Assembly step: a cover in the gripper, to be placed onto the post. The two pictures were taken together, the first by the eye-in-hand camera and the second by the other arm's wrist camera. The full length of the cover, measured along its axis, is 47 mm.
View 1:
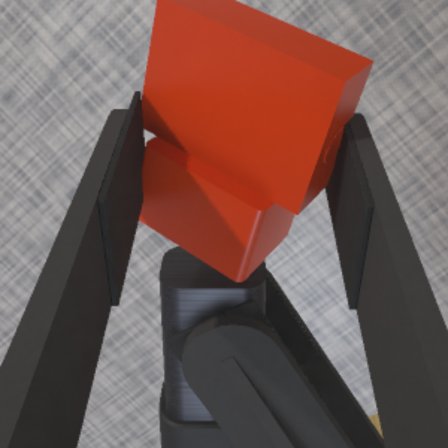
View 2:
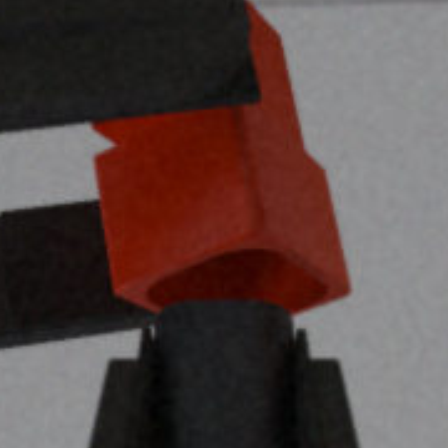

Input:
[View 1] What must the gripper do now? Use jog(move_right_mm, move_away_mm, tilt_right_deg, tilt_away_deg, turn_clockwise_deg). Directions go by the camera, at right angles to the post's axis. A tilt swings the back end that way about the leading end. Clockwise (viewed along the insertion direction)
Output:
jog(0.1, -2.1, -12, 11, -31)
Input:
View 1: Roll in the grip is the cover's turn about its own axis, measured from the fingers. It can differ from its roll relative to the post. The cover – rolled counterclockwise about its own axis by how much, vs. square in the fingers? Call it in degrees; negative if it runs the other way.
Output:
-32
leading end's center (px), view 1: (212, 225)
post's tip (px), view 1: (213, 266)
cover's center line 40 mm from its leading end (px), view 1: (255, 63)
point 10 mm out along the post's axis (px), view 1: (213, 227)
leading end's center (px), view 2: (239, 293)
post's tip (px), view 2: (223, 352)
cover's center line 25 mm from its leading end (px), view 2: (207, 127)
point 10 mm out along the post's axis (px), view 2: (223, 288)
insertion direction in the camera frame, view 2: [0.00, 0.90, -0.44]
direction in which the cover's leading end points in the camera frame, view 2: [0.17, 0.96, -0.24]
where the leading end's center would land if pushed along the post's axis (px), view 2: (240, 353)
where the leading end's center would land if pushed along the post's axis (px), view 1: (212, 260)
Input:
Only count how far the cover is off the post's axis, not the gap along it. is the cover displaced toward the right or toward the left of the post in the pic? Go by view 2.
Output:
toward the right
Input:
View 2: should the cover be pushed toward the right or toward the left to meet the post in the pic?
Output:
toward the left
